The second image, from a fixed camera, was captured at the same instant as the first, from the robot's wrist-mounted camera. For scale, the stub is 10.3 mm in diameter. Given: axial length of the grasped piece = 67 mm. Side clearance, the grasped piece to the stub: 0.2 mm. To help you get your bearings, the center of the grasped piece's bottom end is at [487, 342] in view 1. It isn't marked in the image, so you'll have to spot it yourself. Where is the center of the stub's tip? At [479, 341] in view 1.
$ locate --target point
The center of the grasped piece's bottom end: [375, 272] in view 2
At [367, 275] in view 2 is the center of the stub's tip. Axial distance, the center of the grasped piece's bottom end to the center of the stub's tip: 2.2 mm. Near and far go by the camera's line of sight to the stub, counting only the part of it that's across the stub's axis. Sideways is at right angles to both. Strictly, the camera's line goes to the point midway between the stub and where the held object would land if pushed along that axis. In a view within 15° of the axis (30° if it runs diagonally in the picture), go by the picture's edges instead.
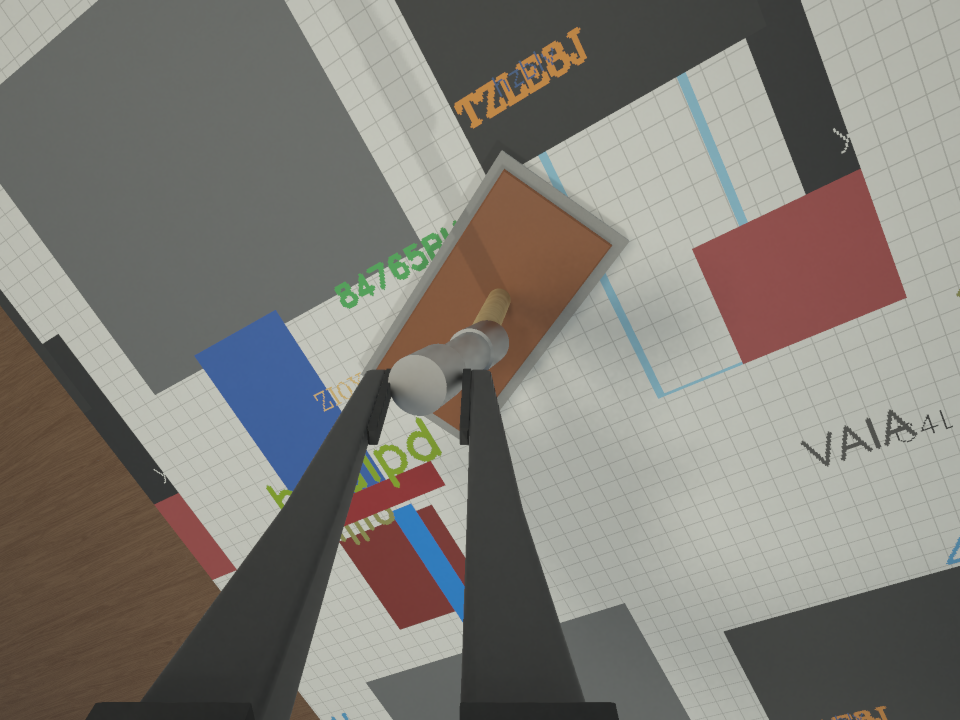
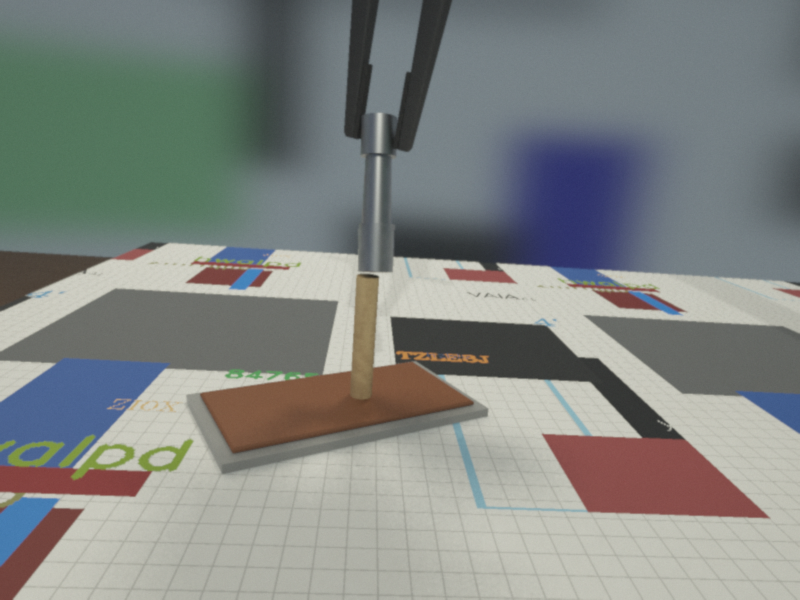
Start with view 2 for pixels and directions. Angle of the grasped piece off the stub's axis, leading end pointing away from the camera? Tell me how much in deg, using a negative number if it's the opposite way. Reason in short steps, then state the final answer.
If it were straight, the grasped piece would be seen about 78° from end-on
It's seen about 89° from end-on
Its tail end leans 89 - 78 = 11° away from the camera, so its leading end points toward the camera
Answer: -11
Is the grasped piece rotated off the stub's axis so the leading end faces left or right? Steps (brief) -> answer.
Leading end at [375, 272]
50 mm back along its center line: [378, 158]
If it were straight, that would be at [382, 156]
The difference has a component of 4.1 px left
At about 2.33 px/mm, that's 4.1 / 2.33 = 1.8 mm
Its tail end leans asin(1.8 / 50) = 2° that way, so its leading end points right
Answer: Right
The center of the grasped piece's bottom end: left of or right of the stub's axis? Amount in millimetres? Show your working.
Leading end at [375, 272], stub at [367, 275]
Gap along the axis ≈ 2.2 mm
Pushed straight on, it lands at [375, 276]
Its miss has a component of 7.2 px right
Scale that way ≈ 2.25 px/mm
Offset = 7.2 / 2.25 = 3.2 mm
Answer: Right, 3.2 mm
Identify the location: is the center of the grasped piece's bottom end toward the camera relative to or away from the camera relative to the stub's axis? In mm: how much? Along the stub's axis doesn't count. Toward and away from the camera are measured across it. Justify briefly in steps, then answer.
View 2: leading end at [375, 272], stub at [367, 275]
View 1: leading end at [487, 342], stub at [479, 341]
Let g be the gap along the axis, d the offset away from view 2's camera, and s the offset to the right in view 2
s ≈ 3.2 mm
In view 2 it looks 1.9 mm out along the axis: 0.98 g + 0.22 d = 1.9
In view 1 it looks 2.8 mm across the axis (right is positive): -0.79 d + 0.61 s = 2.8
Solving: g = 2.2 mm, d = -1.1 mm
Answer: Toward, 1.1 mm
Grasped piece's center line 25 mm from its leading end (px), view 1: [467, 354]
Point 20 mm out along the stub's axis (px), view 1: [469, 360]
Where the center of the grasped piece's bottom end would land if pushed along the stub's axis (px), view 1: [488, 340]
